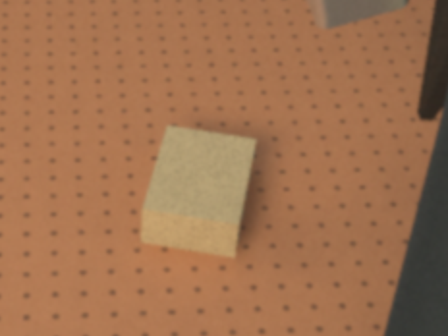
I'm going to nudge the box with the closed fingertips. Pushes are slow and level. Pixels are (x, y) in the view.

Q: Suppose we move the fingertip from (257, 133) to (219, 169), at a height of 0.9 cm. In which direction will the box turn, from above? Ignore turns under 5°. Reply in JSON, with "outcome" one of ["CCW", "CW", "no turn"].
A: {"outcome": "no turn"}
